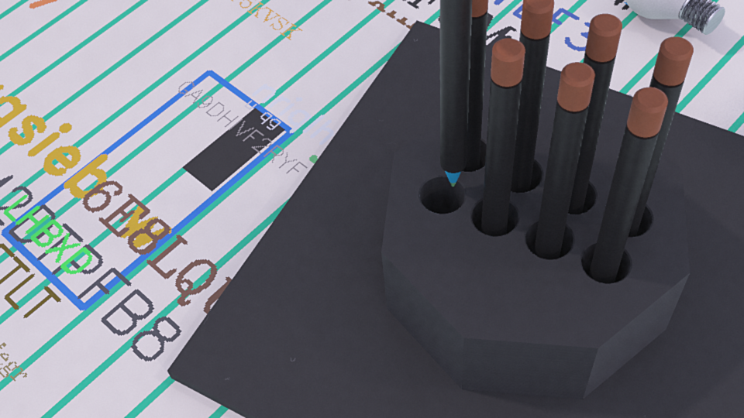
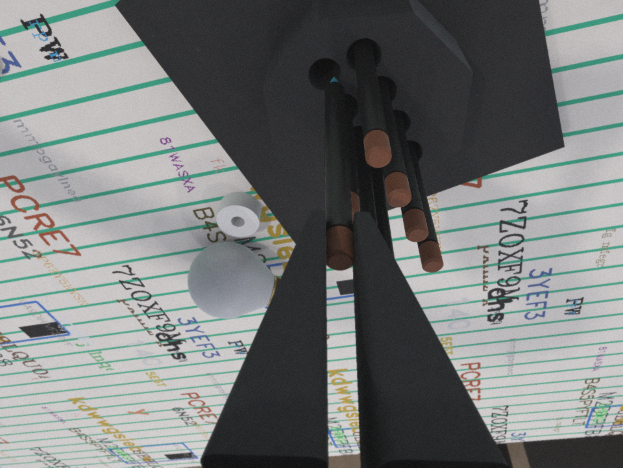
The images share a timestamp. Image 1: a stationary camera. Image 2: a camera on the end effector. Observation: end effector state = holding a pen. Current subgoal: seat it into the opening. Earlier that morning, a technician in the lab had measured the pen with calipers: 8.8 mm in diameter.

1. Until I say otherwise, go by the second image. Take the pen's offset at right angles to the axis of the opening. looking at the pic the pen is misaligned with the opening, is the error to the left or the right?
to the right

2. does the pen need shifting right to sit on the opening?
no

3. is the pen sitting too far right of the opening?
yes
